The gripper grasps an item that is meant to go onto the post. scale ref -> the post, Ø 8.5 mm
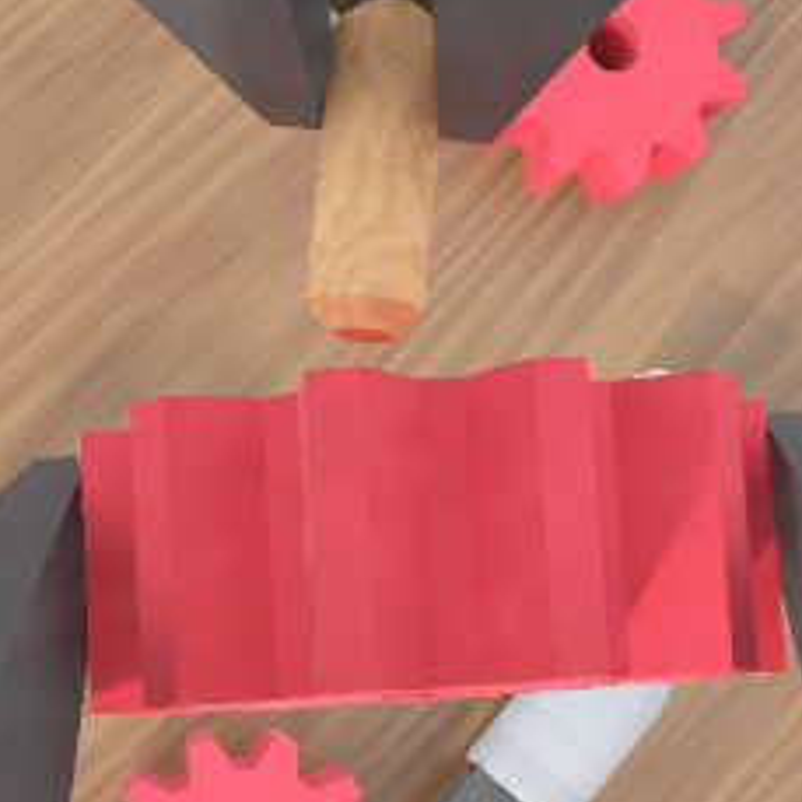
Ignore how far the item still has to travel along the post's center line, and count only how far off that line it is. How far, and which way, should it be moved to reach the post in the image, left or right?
5.0 mm left

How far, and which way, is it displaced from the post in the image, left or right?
5.0 mm right

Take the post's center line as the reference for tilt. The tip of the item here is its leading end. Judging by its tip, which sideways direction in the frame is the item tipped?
Left

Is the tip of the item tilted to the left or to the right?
The tip is tilted to the left.
